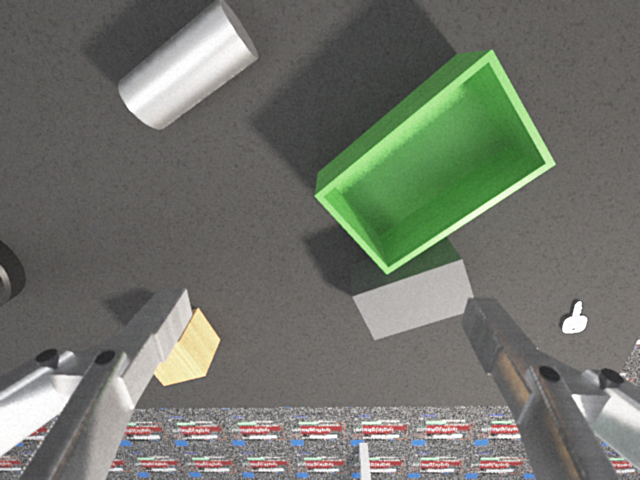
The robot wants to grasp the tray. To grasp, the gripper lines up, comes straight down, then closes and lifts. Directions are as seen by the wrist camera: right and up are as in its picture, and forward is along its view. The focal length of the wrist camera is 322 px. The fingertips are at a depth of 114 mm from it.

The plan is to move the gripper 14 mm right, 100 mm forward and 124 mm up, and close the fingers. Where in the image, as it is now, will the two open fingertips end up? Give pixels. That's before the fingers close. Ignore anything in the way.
(271, 87) and (417, 89)

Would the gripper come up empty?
Yes

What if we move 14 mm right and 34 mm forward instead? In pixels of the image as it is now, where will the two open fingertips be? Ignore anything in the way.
(249, 287) and (461, 294)

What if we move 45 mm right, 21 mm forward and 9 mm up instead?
(316, 271) and (549, 278)

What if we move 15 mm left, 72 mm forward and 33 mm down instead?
(214, 335) and (382, 341)

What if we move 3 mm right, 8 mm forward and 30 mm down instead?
(207, 375) and (463, 384)
